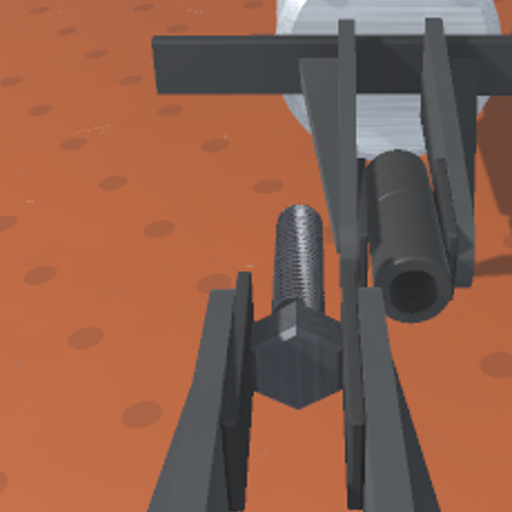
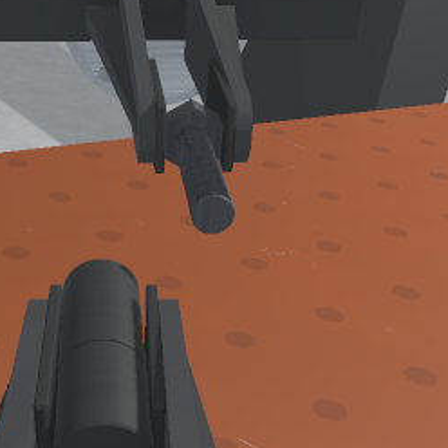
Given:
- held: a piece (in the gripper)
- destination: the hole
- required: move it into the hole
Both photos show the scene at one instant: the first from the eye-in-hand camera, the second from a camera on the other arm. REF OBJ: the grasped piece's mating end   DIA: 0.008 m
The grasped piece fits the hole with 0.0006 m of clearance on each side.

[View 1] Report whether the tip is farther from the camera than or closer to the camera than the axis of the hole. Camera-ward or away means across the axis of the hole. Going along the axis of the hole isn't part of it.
Closer
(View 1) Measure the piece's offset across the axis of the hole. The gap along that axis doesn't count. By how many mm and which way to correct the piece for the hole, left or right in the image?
19 mm right
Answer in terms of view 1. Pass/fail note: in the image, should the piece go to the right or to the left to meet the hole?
To the right
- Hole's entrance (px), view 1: [413, 292]
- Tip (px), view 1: [299, 224]
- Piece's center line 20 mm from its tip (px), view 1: [298, 287]
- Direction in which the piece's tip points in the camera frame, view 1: [-0.01, -0.61, 0.79]
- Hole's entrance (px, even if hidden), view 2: [100, 291]
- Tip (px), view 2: [213, 215]
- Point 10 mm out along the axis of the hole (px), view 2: [100, 264]
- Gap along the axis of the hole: 1 mm
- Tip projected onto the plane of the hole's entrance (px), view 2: [214, 218]
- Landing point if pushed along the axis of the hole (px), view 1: [299, 220]
